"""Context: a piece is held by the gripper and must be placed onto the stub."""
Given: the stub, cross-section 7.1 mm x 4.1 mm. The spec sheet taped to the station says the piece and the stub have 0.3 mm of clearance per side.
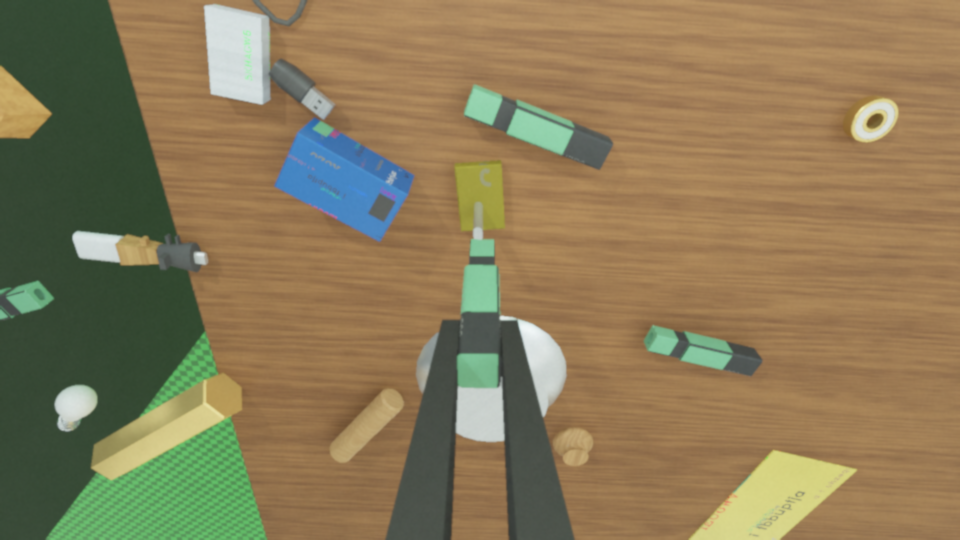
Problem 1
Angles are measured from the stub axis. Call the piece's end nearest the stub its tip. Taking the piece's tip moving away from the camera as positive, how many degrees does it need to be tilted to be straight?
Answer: 2°
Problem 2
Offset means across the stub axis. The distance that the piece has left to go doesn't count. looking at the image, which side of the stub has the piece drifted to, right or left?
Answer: right
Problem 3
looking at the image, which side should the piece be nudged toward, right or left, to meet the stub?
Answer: left
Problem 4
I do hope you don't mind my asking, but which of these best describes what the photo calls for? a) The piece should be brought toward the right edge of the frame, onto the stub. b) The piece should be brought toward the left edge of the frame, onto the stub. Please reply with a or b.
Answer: b
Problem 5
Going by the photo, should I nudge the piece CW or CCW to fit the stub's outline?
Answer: Nudge it 4° CCW.
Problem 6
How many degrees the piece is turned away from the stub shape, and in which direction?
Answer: 4° clockwise
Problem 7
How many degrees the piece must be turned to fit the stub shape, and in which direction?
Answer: 4° counterclockwise
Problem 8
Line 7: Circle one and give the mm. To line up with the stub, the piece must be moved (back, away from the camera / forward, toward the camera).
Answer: Back, away from the camera, 3.0 mm
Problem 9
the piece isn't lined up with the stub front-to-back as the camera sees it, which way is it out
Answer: forward, toward the camera
